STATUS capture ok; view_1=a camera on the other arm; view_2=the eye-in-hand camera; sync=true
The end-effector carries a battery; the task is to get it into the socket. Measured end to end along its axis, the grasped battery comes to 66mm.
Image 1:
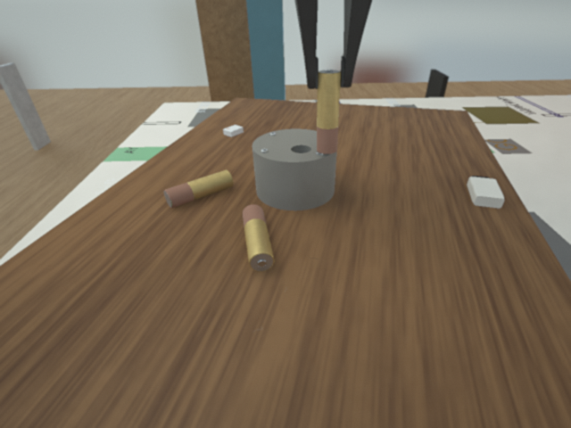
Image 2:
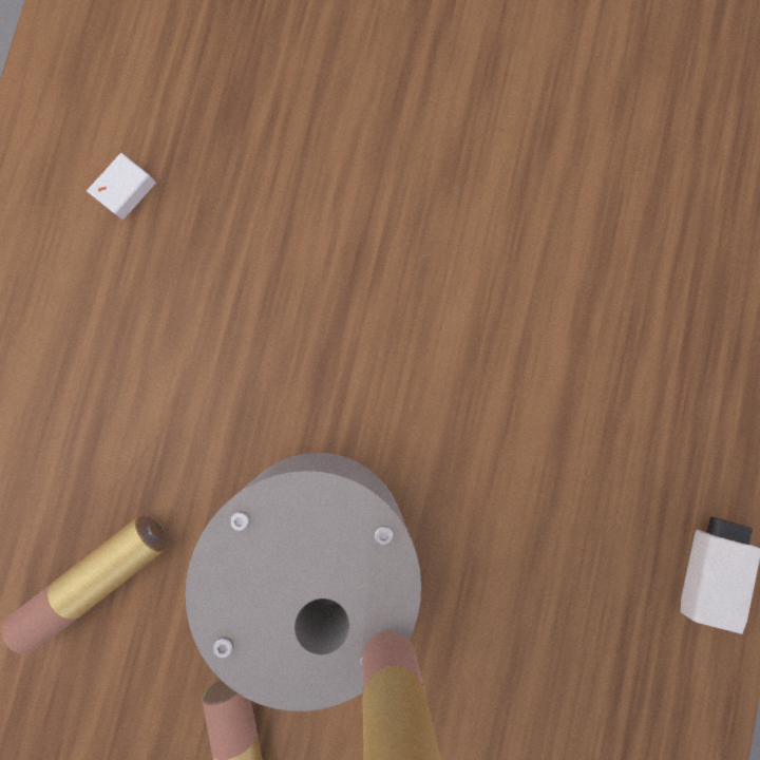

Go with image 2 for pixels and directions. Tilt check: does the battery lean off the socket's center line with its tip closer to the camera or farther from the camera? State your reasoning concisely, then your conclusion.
Tip at (388, 658)
30 mm back along its center line: (396, 718)
If it were straight, that would be at (397, 722)
The difference has a component of 4.9 px closer to the camera
At about 3.83 px/mm, that's 4.9 / 3.83 = 1.3 mm
Its tail end leans asin(1.3 / 30) = 2° that way, so its tip points farther from the camera
Answer: Farther
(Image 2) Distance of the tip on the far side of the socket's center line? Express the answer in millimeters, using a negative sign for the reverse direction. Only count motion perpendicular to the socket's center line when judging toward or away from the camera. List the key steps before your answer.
Image 2: tip at (388, 658), socket at (322, 626)
Image 1: tip at (326, 150), socket at (301, 149)
Let g be the gap along the axis, d the offset away from image 2's camera, and s the offset to the right in image 2
s ≈ 22.6 mm
In image 2 it looks 7.2 mm out along the axis: 0.45 g + 0.88 d - 0.13 s = 7.2
In image 1 it looks -1.3 mm out along the axis: 0.92 g - 0.39 d + 0.01 s = -1.3
Solving: g = 2.7 mm, d = 10.2 mm
Answer: 10.2
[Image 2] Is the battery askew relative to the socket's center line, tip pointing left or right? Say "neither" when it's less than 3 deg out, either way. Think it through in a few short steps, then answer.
Tip at (388, 658)
30 mm back along its center line: (396, 718)
If it were straight, that would be at (397, 722)
The difference has a component of 0.9 px left
At about 3.66 px/mm, that's 0.9 / 3.66 = 0.2 mm
Its tail end leans asin(0.2 / 30) = 0° that way
Answer: neither
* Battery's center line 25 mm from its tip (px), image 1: (327, 122)
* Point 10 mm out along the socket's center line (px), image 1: (301, 138)
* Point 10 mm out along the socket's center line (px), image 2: (319, 642)
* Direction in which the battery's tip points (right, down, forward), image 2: [-0.05, 0.10, 0.99]
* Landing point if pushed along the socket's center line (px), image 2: (388, 653)
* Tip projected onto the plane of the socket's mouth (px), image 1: (326, 153)
